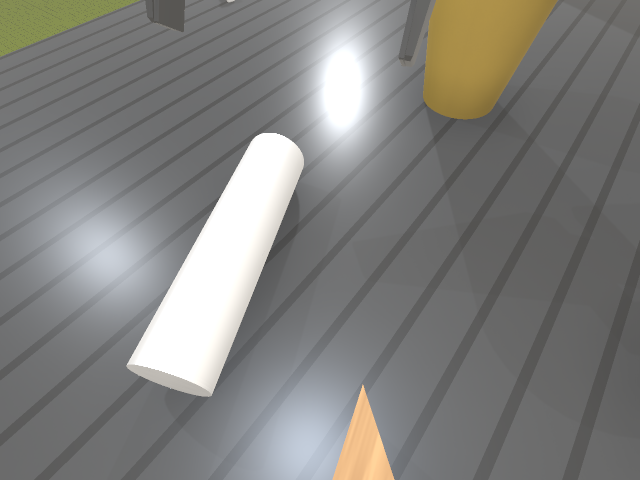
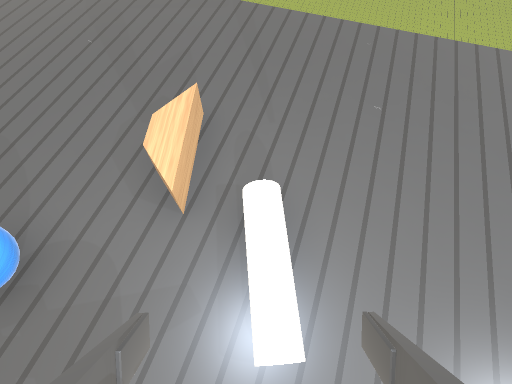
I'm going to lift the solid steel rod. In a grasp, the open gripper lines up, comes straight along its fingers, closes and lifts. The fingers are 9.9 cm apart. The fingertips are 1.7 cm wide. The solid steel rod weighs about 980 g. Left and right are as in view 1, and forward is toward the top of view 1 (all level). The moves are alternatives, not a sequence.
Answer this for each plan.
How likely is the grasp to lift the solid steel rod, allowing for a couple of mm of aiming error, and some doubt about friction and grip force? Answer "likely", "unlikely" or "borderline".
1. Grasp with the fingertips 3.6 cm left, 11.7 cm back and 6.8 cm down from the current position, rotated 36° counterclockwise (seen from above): unlikely
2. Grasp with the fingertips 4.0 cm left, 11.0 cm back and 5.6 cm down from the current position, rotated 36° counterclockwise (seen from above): unlikely
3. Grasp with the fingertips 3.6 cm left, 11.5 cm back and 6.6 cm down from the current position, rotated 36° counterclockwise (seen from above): unlikely
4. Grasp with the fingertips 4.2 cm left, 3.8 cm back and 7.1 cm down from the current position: borderline
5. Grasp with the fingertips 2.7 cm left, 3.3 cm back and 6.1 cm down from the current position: unlikely
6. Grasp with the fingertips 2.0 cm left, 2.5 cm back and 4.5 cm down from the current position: unlikely
